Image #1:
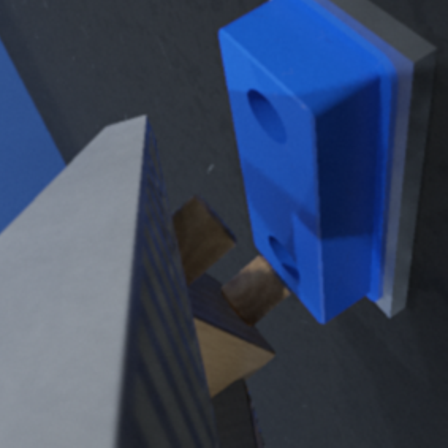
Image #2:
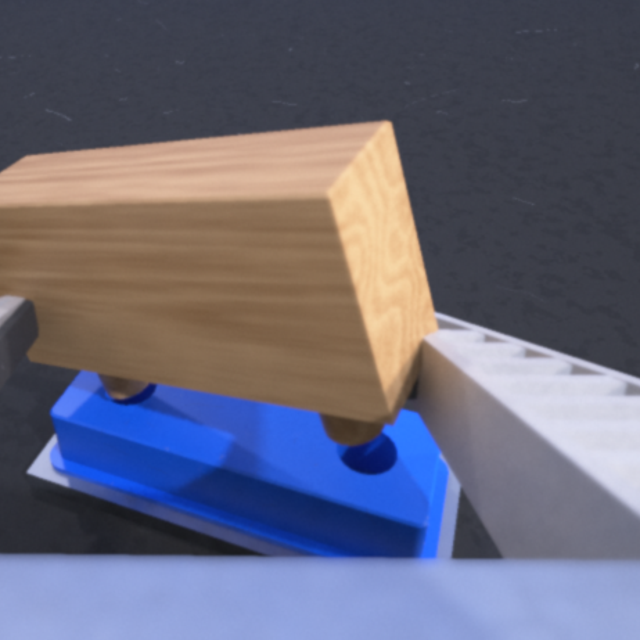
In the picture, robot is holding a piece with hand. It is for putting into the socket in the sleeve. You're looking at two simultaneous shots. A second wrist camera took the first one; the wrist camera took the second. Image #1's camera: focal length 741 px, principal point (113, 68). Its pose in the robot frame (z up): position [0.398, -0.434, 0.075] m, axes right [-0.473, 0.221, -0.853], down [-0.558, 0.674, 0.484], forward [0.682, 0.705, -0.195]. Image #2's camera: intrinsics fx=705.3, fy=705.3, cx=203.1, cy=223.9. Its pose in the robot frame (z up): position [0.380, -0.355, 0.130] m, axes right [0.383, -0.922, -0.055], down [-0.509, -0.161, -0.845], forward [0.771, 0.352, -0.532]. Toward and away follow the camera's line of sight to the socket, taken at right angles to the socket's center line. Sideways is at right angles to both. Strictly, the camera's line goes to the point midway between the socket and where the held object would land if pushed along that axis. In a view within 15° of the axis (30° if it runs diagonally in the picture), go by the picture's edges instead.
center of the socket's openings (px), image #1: (276, 195)
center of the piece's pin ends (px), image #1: (252, 248)
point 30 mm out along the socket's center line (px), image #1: (127, 290)
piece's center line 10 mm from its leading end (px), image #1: (205, 288)
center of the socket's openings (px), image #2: (241, 415)
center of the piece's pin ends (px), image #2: (229, 402)
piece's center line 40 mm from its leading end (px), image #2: (140, 178)
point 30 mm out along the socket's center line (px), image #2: (236, 274)
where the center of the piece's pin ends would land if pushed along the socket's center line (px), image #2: (231, 442)
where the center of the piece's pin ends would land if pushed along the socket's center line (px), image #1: (298, 218)
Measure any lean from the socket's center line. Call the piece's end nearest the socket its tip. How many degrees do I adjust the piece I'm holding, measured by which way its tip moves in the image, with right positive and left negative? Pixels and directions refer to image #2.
-15°
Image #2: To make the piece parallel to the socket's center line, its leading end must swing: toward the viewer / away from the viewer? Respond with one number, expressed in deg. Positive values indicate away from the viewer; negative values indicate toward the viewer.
6
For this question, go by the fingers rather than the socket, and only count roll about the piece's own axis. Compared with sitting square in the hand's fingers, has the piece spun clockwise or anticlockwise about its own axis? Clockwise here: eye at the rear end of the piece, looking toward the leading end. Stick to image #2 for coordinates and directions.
clockwise
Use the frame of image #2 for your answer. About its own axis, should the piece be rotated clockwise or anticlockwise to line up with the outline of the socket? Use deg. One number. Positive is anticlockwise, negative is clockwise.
9
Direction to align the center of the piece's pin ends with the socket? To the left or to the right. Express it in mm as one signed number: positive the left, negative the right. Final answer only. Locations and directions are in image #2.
-1.8
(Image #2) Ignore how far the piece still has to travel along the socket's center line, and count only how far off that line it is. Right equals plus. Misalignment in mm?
-1.8 mm
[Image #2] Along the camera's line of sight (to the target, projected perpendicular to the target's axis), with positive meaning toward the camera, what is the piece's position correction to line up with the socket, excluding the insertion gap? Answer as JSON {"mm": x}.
{"mm": -5.7}
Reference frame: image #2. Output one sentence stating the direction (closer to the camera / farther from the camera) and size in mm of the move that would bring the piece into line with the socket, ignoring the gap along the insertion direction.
Move it 5.7 mm farther from the camera.
